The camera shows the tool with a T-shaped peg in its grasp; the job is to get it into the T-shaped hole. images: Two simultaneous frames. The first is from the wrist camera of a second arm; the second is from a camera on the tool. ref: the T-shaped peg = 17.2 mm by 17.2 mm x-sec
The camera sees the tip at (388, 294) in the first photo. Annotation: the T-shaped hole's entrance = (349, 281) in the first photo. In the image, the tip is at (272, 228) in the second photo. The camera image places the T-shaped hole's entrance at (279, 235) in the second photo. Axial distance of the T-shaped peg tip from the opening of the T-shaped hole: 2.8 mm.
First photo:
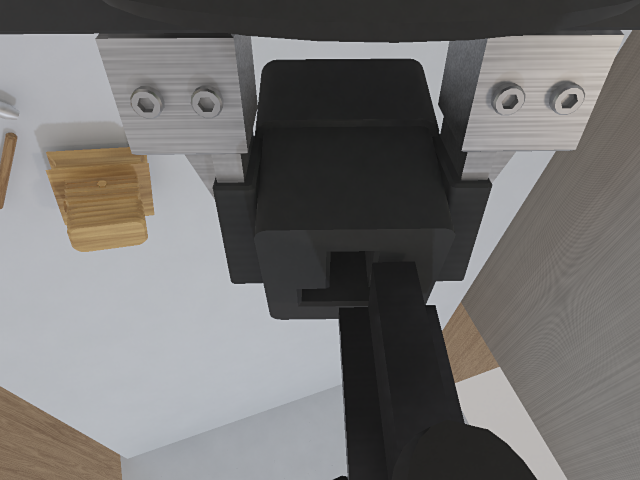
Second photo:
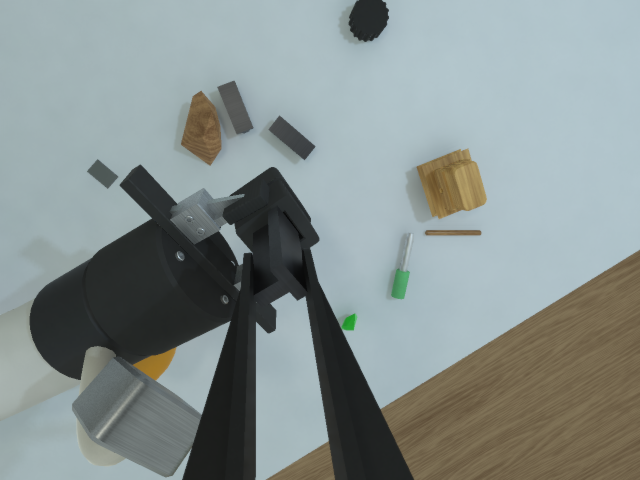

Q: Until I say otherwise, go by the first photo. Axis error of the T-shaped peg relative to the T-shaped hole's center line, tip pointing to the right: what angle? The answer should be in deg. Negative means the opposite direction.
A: -1

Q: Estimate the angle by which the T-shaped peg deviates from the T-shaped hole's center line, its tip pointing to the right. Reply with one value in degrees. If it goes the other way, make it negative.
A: -1

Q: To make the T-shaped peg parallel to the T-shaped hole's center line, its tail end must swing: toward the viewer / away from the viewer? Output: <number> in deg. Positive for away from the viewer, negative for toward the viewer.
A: 9

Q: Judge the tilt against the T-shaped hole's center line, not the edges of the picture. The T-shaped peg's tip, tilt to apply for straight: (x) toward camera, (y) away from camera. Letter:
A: x

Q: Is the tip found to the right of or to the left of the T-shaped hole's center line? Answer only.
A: right

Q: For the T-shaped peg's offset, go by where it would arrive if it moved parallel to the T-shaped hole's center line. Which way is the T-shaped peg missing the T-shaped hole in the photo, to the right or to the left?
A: It's missing it to the right.

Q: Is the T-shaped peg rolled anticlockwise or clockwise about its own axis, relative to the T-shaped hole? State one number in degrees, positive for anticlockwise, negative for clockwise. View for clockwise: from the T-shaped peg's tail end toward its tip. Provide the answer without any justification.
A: 1
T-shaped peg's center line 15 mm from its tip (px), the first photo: (401, 375)
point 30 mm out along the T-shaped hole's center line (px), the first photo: (361, 472)
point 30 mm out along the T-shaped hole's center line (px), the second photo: (292, 267)
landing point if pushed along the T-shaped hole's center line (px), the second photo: (271, 226)
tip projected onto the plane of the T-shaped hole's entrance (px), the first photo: (387, 280)
